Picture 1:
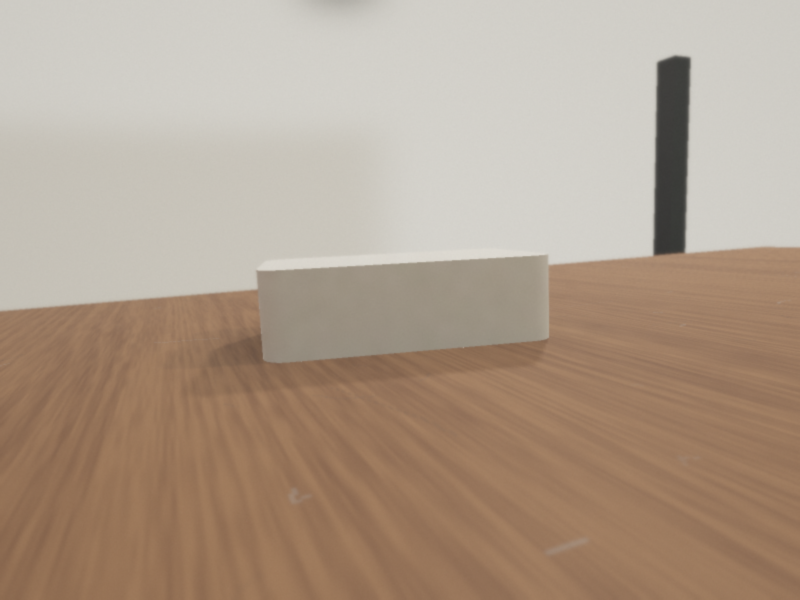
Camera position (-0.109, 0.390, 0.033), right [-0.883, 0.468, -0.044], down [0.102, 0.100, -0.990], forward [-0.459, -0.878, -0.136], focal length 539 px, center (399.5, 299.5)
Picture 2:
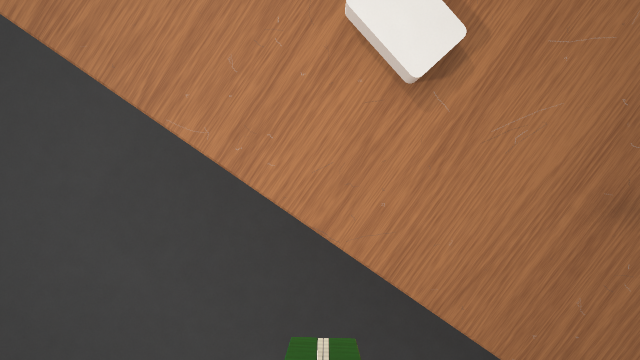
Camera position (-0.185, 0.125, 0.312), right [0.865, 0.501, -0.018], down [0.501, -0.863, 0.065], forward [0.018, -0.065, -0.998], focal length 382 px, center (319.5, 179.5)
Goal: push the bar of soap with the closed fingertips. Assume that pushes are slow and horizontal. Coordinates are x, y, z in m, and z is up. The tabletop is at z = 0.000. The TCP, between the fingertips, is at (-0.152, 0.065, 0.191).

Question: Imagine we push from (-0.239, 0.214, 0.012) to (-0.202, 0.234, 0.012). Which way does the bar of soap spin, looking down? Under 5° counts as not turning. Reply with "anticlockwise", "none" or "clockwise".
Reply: clockwise
